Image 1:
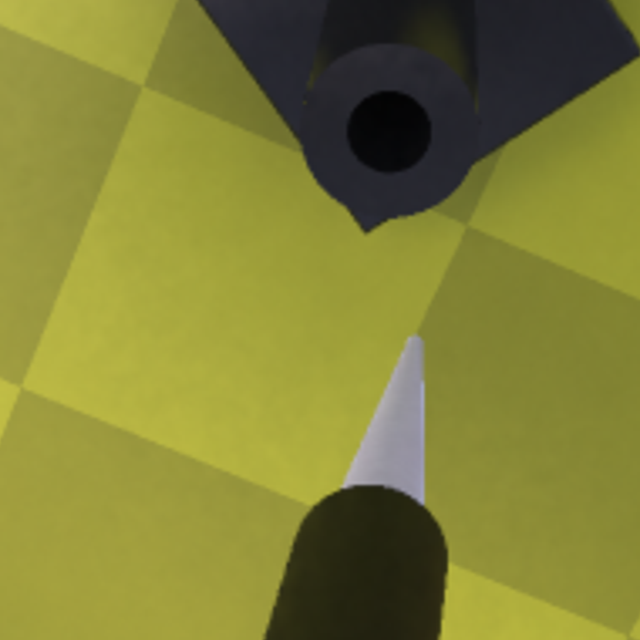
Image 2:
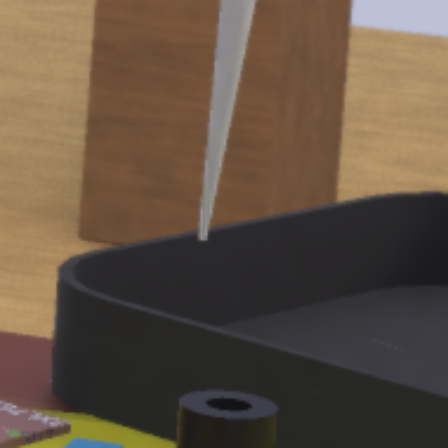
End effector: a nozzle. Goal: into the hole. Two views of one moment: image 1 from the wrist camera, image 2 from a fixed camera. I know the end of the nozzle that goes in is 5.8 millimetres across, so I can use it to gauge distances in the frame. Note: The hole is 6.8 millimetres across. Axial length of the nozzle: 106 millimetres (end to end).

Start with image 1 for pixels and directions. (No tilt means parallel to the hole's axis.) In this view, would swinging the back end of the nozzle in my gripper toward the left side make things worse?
Yes
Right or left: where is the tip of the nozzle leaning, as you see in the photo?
right
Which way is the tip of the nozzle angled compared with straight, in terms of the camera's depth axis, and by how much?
Away from the camera, 6°
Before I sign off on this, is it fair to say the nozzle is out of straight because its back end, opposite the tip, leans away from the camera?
No
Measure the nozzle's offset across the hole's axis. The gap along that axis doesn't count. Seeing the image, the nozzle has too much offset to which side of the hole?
The right
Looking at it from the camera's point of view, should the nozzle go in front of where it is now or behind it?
front
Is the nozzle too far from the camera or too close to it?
Too far from the camera, by 9.4 mm.
